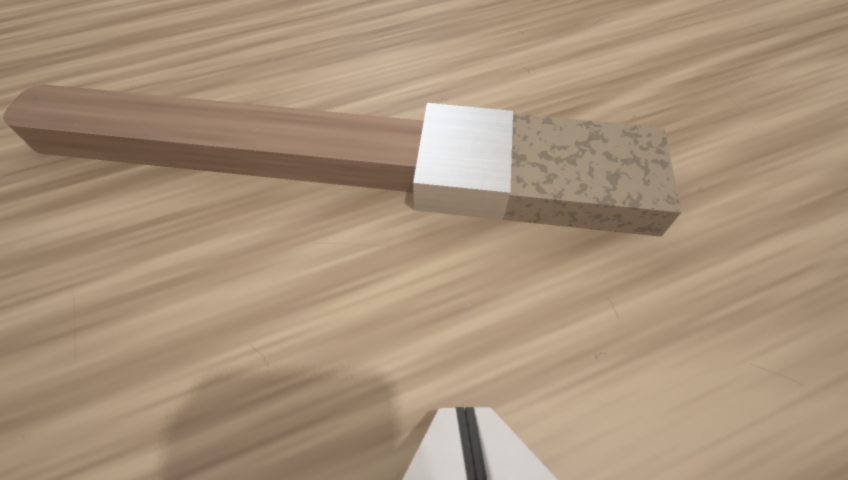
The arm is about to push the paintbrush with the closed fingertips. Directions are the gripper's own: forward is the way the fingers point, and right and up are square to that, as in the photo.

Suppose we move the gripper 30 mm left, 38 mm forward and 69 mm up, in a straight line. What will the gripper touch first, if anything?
Nothing

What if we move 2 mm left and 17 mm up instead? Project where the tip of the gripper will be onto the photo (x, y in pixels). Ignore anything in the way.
[457, 345]

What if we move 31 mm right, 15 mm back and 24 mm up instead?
[659, 346]

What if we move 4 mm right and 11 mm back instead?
[490, 451]
